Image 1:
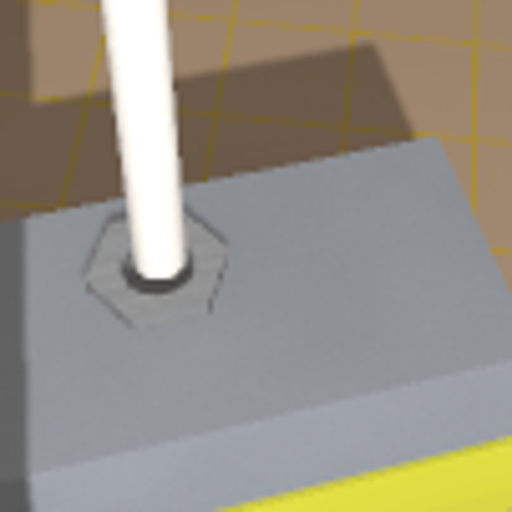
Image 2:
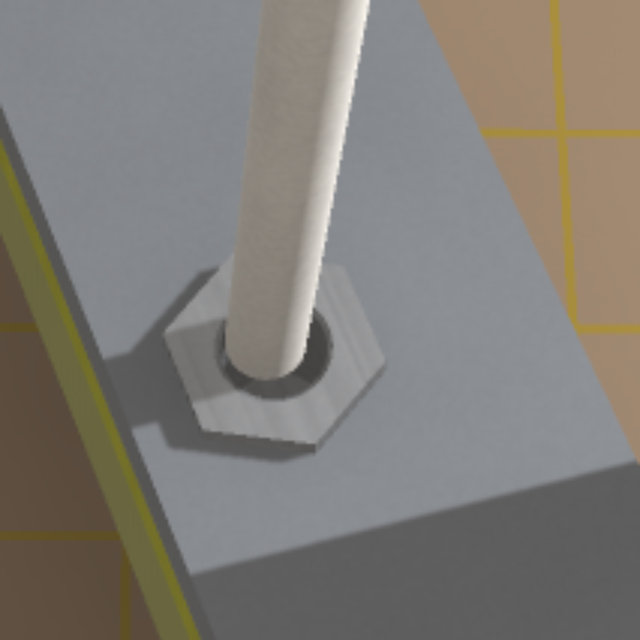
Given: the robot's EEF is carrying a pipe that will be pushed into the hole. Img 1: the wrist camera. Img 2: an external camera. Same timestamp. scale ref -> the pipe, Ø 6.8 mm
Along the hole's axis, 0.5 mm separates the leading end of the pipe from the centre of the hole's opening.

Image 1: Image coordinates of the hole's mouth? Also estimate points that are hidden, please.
(157, 263)

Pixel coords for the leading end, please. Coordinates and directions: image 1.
(160, 257)

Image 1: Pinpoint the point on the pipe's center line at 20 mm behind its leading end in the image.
(150, 166)

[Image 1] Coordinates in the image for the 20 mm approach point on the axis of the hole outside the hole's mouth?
(150, 160)

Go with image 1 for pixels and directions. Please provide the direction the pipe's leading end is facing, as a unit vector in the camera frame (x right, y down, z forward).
[-0.03, 0.69, 0.73]

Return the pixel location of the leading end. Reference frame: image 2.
(265, 342)

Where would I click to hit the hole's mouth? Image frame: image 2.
(273, 347)

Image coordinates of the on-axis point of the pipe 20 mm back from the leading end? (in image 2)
(281, 230)

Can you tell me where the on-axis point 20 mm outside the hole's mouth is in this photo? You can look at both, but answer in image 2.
(265, 236)

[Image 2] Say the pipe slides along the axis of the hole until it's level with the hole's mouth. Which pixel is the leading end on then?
(265, 344)

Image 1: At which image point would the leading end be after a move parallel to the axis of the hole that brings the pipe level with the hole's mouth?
(160, 259)

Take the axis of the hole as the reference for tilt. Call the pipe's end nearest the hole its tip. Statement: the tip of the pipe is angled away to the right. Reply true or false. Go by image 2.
false
